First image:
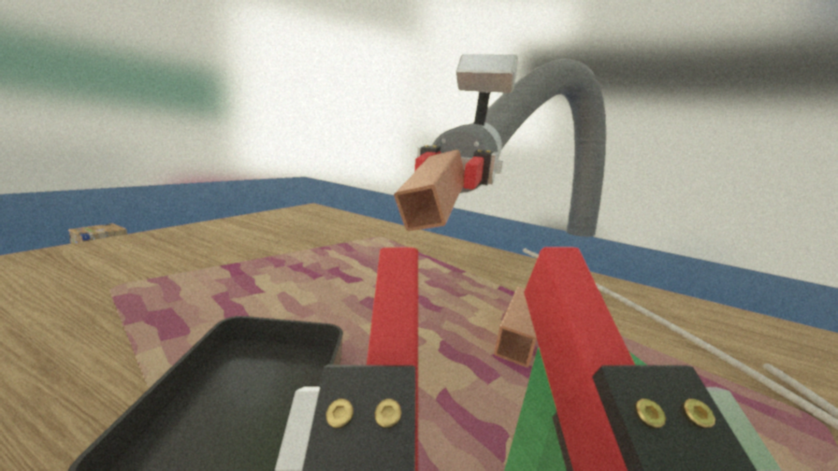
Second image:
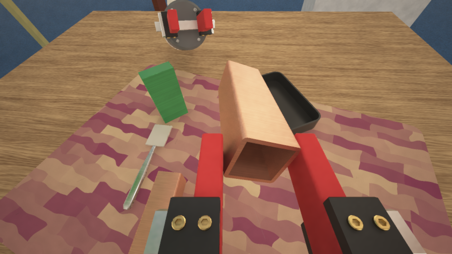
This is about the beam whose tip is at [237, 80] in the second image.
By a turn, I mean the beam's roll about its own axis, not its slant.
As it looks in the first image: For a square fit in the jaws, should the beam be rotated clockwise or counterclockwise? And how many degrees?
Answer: 18 degrees clockwise
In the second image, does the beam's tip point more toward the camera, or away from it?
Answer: Away
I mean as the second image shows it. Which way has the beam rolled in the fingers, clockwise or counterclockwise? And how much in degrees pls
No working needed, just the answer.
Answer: 18 degrees clockwise
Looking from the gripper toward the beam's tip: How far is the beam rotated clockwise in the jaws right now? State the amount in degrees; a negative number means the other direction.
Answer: 18
